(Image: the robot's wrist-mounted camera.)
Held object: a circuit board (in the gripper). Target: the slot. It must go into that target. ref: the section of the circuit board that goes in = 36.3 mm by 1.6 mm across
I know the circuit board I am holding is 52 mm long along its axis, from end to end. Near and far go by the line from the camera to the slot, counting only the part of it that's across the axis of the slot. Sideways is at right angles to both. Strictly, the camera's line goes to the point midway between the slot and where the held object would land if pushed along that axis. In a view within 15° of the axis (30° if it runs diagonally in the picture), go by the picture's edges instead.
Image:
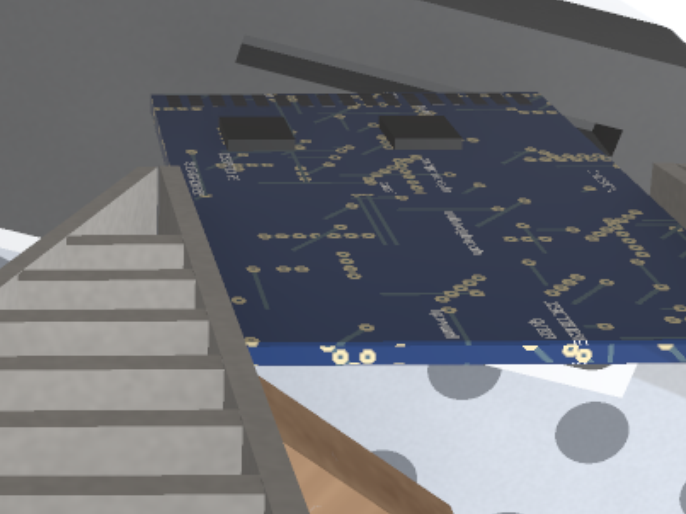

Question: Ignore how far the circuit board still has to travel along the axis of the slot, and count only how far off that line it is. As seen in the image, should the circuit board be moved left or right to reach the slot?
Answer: Right
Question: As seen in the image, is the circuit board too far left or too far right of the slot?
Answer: Too far left
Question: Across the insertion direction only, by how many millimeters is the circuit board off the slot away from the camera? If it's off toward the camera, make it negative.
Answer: -4 mm
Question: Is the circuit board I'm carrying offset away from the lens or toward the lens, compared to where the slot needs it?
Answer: It's offset toward the lens.
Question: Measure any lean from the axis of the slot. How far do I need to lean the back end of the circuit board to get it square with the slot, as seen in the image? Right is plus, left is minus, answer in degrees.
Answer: -4.0°
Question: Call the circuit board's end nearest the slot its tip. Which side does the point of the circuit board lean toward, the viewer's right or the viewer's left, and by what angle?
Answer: The viewer's left, 4.0°
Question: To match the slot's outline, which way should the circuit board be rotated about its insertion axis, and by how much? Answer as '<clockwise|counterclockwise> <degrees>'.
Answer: clockwise 14.9
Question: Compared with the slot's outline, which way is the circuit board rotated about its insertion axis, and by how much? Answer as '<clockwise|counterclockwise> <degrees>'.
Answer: counterclockwise 14.9
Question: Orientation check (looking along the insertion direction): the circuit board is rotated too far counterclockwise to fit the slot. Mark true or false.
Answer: True
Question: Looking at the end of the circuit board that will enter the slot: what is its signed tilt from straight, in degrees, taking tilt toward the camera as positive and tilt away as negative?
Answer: -4.4°
